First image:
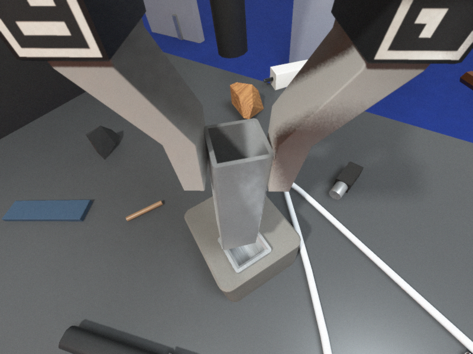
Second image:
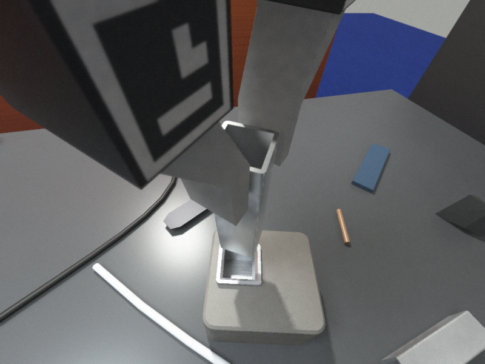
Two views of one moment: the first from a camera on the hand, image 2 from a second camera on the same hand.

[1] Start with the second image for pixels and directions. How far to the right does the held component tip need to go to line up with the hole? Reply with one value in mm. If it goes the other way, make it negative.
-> 0.5
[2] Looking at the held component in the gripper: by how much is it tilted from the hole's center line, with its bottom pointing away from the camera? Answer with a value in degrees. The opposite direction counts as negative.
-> 6
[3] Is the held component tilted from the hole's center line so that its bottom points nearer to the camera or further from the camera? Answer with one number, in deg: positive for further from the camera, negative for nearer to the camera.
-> 6
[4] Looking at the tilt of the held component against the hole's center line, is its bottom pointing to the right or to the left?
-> Right
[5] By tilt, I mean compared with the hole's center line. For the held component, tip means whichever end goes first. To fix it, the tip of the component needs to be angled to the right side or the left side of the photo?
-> It needs to be angled to the left side.
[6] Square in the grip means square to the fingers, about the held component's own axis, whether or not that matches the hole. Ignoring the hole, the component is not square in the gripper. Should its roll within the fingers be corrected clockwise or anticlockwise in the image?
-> Clockwise
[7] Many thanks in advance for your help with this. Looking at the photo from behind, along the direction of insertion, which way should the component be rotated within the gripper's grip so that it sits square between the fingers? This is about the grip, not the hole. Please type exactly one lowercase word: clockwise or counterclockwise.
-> clockwise
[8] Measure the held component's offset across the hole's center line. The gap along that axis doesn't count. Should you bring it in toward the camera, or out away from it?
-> In toward the camera
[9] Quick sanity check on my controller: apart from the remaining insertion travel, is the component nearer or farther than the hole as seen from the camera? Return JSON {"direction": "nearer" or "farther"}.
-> {"direction": "farther"}
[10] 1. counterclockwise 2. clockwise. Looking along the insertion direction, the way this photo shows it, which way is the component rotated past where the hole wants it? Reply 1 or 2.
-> 2
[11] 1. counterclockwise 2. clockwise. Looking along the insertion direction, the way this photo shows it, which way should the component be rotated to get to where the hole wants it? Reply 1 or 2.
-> 1
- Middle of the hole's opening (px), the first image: x=243, y=244
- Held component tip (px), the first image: x=236, y=230
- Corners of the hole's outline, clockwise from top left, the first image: x=223, y=240, x=248, y=225, x=264, y=248, x=238, y=265
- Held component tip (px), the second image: x=242, y=236
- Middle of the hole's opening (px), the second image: x=239, y=261
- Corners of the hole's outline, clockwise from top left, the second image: x=225, y=246, x=254, y=248, x=255, y=278, x=222, y=276
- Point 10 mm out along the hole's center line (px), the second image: x=240, y=255
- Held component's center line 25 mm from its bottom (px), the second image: x=242, y=215
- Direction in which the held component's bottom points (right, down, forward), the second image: [0.00, 0.60, 0.80]
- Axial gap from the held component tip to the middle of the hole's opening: 27.2 mm
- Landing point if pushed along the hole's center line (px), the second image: x=239, y=257
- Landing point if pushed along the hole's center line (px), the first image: x=240, y=246
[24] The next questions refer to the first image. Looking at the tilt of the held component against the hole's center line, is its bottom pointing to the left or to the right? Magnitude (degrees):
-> 7° left
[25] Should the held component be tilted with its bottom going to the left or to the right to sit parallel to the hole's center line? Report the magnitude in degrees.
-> 7° right
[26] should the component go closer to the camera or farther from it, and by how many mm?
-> farther from the camera, 1.1 mm
